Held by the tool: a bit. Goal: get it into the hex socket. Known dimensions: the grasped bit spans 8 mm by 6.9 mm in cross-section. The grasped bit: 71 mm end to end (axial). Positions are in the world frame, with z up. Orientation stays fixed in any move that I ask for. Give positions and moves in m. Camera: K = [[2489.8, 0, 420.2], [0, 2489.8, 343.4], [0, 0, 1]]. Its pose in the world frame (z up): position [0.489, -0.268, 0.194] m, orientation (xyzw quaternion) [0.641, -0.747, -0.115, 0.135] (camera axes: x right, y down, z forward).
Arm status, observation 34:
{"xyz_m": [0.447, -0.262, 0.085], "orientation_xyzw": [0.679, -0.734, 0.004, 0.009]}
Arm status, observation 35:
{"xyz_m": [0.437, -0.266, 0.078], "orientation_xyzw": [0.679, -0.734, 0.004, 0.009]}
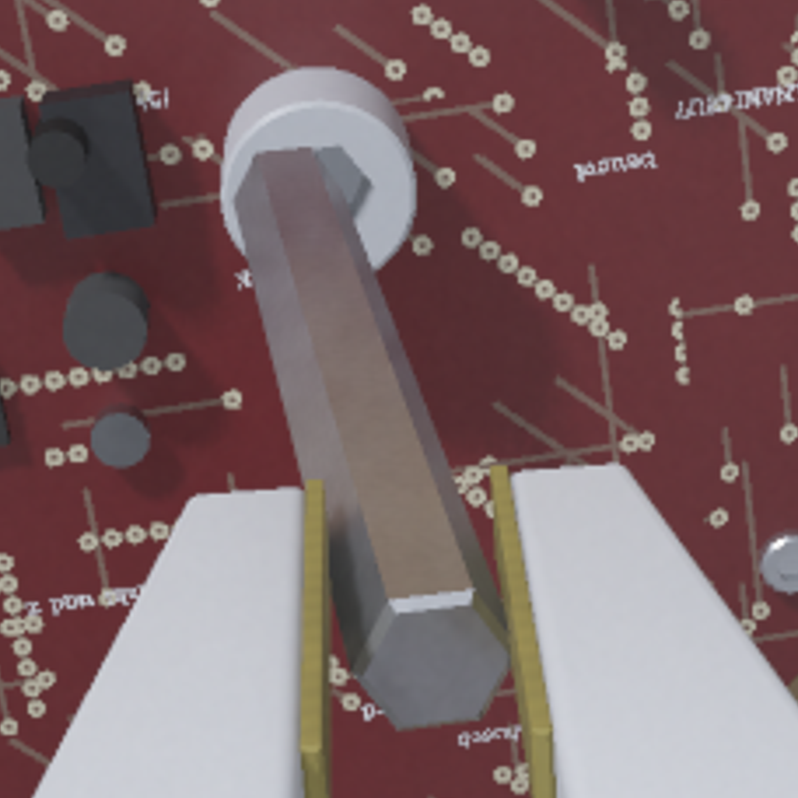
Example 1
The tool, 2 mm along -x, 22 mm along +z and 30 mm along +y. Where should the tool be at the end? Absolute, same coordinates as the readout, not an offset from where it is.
[0.435, -0.236, 0.100]
